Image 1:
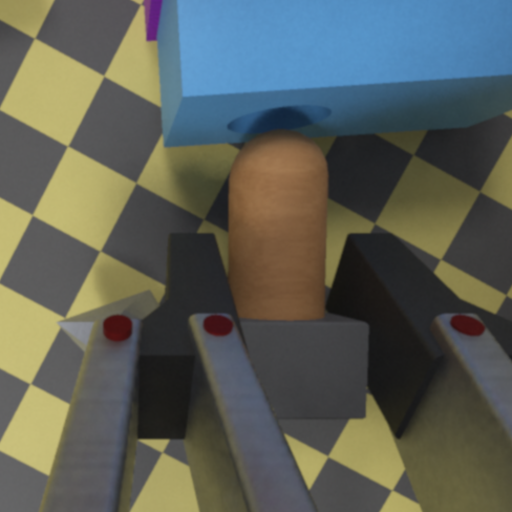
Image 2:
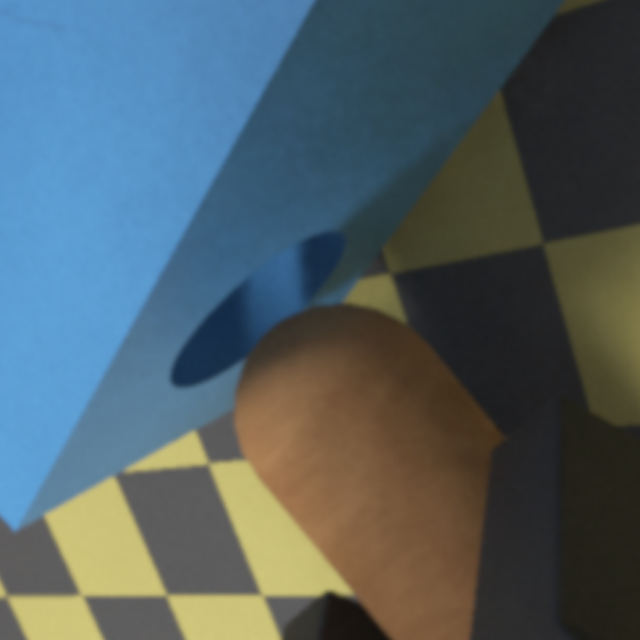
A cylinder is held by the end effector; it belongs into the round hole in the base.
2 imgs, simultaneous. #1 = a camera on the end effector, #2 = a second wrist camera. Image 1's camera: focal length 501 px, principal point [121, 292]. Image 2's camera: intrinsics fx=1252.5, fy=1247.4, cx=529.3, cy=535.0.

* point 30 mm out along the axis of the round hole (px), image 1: [284, 262]
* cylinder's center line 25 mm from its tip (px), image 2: [447, 537]
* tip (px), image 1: [278, 131]
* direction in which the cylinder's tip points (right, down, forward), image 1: [0.00, -1.00, -0.06]

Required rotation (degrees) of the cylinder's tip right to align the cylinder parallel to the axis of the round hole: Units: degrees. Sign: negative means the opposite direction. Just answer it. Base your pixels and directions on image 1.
-3.5

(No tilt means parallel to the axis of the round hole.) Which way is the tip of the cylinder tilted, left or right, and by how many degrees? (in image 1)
Right, 3.5 degrees
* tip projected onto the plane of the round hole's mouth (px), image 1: [277, 120]
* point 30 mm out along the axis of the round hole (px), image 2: [477, 550]
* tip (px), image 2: [276, 329]
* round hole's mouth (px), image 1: [277, 120]
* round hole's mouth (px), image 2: [259, 311]
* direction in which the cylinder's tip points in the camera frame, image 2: [-0.63, -0.77, -0.05]
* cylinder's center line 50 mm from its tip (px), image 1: [273, 365]

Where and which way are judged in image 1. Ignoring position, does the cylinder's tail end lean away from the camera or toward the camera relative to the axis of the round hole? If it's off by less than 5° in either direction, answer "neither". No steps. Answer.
neither
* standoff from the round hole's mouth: 2.2 mm
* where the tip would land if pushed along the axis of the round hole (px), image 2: [259, 311]
